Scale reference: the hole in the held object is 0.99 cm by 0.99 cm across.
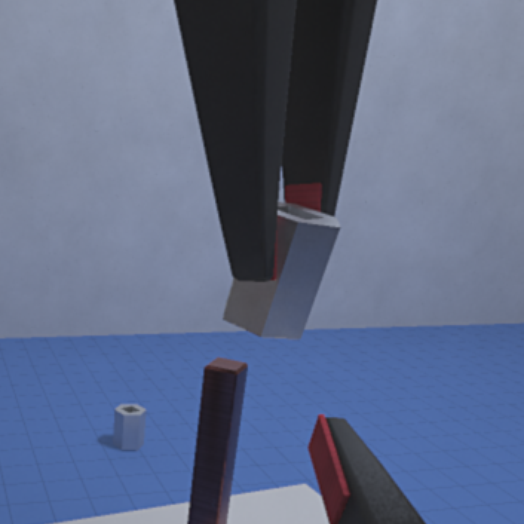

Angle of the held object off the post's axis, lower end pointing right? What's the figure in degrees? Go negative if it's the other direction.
-9

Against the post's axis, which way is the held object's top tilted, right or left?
Right

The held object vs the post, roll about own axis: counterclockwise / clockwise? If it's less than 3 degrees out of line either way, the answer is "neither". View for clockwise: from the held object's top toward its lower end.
Clockwise

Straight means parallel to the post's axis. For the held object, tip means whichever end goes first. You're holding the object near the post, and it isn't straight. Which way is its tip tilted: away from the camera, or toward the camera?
away

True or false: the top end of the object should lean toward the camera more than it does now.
False

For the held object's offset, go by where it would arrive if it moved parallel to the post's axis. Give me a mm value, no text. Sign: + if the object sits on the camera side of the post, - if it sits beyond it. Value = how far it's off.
3.3

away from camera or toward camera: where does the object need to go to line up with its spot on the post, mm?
away from camera, 3.3 mm

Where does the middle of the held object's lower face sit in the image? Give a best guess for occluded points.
(261, 322)

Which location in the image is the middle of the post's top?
(226, 363)

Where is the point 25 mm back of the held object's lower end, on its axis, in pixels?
(293, 223)

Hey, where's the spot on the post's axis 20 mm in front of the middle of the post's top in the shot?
(235, 289)

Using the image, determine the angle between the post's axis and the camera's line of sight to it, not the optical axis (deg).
72 degrees

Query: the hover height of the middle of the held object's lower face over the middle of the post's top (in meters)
0.0129 m

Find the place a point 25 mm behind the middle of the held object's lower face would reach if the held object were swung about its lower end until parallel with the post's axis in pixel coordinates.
(275, 219)

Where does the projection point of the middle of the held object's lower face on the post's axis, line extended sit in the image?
(232, 316)

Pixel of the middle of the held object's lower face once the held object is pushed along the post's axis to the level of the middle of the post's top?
(254, 370)
